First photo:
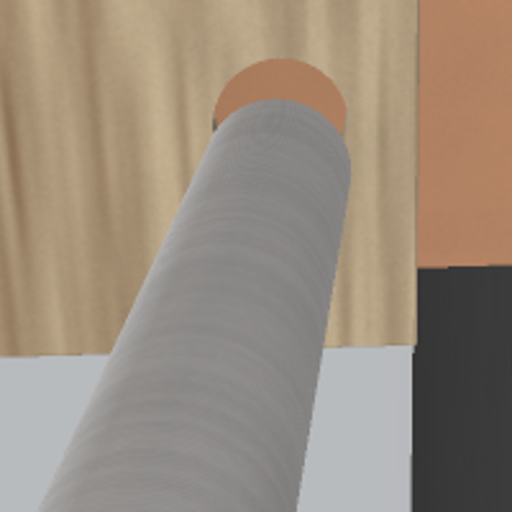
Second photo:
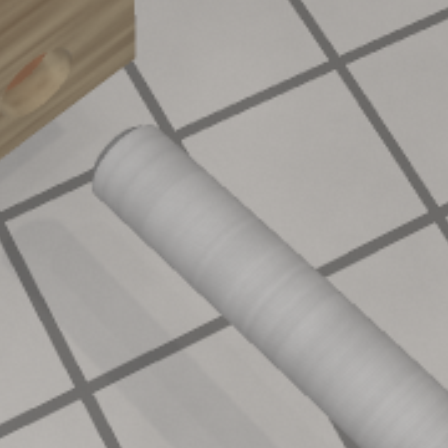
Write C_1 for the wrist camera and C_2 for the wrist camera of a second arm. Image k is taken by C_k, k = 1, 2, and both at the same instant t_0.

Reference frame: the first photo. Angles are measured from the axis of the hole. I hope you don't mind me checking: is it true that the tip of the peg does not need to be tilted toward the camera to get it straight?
No
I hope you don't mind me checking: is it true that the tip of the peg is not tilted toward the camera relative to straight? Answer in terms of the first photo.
Yes
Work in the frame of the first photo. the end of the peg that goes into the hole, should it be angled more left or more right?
left
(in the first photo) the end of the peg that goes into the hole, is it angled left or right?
right
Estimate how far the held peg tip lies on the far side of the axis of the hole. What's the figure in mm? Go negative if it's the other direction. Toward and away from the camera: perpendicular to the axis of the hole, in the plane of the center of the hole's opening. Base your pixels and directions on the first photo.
-1.9
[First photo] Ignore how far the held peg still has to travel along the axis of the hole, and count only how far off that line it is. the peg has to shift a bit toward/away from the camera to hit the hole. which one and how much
away, 1.9 mm
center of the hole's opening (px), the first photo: (280, 125)
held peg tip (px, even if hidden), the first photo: (279, 166)
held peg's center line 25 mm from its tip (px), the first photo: (255, 244)
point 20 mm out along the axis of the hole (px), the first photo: (279, 179)
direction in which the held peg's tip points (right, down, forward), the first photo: [0.12, -0.44, 0.89]
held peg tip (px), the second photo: (119, 154)
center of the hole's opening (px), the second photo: (36, 83)
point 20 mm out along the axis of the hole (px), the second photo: (107, 156)
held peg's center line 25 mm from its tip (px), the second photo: (217, 244)
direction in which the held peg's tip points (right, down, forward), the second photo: [-0.67, -0.65, 0.36]
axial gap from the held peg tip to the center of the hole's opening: 21.1 mm
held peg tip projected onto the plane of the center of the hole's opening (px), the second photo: (44, 77)
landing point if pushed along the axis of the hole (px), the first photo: (279, 110)
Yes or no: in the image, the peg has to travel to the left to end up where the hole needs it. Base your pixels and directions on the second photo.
Yes
